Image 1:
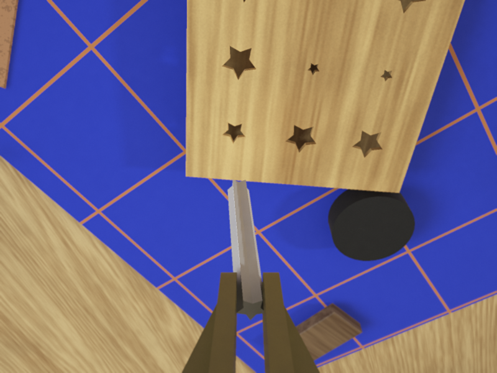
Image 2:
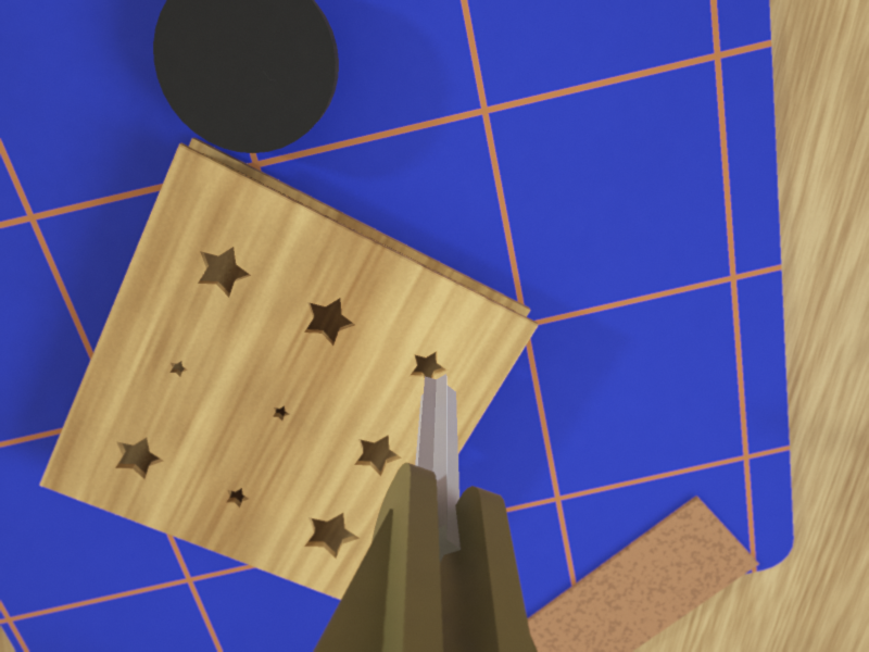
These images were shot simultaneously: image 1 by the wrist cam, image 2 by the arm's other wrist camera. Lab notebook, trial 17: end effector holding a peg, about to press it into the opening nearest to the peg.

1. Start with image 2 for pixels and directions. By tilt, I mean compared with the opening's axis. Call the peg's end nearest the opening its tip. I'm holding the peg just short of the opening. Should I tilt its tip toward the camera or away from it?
Toward the camera.
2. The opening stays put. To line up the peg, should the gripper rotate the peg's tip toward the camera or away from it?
Rotate the tip 3° toward the camera.
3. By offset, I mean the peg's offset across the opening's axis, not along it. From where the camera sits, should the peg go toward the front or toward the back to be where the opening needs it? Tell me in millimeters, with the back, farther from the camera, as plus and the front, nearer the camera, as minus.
+7.8 mm
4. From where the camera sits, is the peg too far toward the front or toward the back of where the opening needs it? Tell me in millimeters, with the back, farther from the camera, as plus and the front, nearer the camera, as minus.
-7.8 mm
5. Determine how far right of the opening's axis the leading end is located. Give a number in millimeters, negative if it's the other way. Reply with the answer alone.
+1.8
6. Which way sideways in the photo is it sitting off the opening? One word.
right
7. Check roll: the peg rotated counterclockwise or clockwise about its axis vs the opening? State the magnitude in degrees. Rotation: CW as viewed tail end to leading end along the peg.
1° counterclockwise
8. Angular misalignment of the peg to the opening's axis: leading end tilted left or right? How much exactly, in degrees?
4° right
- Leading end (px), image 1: (238, 187)
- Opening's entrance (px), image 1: (234, 132)
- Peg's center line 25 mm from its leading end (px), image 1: (243, 231)
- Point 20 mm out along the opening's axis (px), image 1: (232, 156)
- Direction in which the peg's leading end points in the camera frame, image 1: [-0.08, -0.55, 0.83]
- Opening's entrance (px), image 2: (427, 367)
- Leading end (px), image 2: (437, 388)
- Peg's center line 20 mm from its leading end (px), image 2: (436, 431)
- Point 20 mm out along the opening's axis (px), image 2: (431, 403)
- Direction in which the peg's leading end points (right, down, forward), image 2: [0.02, -0.32, 0.95]
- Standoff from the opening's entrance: 29.0 mm
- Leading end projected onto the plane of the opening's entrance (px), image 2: (430, 338)
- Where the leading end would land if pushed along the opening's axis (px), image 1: (240, 149)
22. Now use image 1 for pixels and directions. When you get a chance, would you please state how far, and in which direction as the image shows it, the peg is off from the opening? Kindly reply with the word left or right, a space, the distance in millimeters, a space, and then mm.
right 2.9 mm
